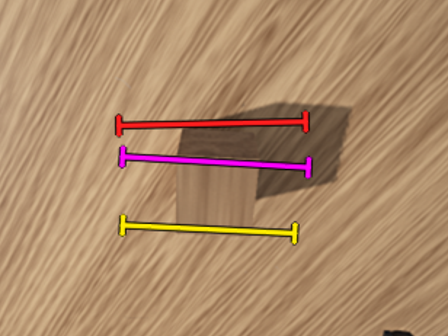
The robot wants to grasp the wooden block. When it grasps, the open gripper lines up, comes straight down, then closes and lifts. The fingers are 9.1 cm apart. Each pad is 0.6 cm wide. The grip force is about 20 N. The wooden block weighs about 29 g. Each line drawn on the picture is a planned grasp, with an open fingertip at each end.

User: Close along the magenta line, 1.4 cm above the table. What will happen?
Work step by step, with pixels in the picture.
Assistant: Open fingertips: [122, 156] and [308, 167]
Way in: clear.
The fingers overlap it by 1.9 cm from their tips.
Width at the pads: 3.5 cm
Once gripped, the pads press on it head-on.
Weight: about 29 g
Center of mass: [215, 181], 0.9 cm horizontally from the middle of where it's gripped
The pads can hold that.
Answer: It's held firmly, and lifts cleanly.
